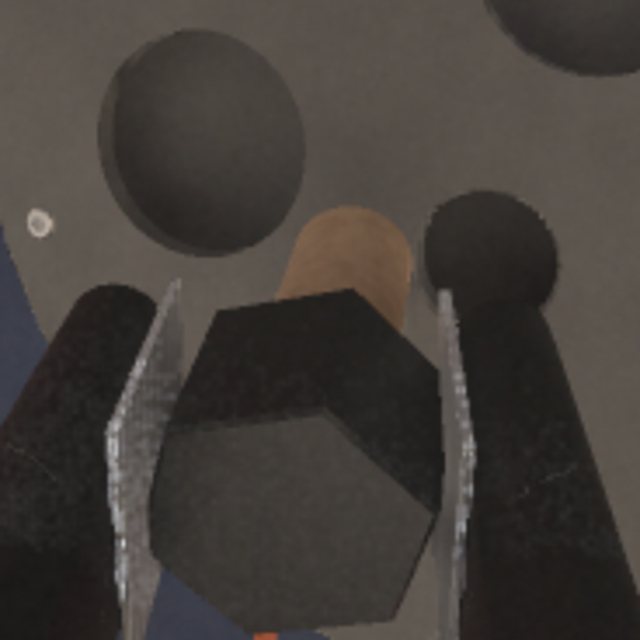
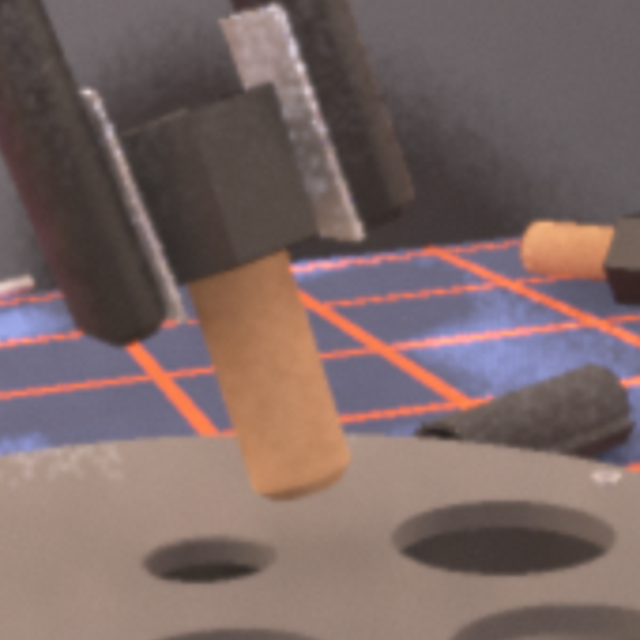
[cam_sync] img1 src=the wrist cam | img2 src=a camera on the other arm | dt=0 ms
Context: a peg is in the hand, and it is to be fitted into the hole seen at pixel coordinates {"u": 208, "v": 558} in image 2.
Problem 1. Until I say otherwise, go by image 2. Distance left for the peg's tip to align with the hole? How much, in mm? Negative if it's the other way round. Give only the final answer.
+14
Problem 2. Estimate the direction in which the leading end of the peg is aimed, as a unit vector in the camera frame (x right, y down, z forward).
[0.33, 0.91, 0.24]
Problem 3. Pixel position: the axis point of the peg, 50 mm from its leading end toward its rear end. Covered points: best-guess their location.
(189, 121)
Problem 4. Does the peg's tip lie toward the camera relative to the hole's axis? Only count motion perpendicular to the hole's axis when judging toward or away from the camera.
No
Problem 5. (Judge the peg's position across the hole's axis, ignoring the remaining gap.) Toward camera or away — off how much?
3 mm away from the camera.
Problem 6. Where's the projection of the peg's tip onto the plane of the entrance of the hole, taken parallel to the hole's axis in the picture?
(308, 544)
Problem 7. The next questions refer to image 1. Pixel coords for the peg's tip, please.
(354, 253)
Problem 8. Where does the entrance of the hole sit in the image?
(485, 263)
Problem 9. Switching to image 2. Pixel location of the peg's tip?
(306, 488)
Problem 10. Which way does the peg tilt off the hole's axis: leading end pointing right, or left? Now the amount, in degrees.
Right, 15 degrees
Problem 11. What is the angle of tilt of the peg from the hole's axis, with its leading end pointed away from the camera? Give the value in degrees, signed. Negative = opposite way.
-7
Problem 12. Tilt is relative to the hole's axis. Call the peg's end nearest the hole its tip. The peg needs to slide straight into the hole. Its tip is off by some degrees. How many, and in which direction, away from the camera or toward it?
7 degrees, toward the camera.
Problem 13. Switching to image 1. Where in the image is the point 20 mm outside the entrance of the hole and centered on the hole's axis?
(445, 309)
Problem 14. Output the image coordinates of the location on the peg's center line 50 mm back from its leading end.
(285, 524)
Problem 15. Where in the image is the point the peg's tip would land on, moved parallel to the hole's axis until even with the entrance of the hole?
(375, 237)
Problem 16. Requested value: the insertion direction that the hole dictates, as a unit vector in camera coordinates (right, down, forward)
[0.29, -0.15, 0.95]
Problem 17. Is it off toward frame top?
Yes
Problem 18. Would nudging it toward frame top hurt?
Yes
